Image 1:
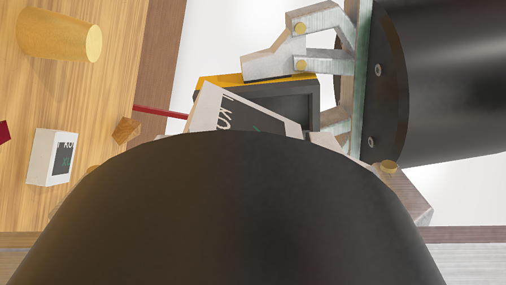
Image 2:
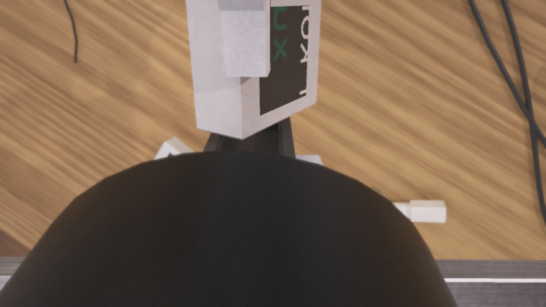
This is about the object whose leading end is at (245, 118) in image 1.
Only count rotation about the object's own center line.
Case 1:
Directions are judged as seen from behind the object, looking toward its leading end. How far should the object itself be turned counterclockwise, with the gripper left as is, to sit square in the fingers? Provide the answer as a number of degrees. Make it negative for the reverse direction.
29
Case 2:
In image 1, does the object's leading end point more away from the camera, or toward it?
away
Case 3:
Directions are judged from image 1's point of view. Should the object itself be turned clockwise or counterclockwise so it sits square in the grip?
counterclockwise
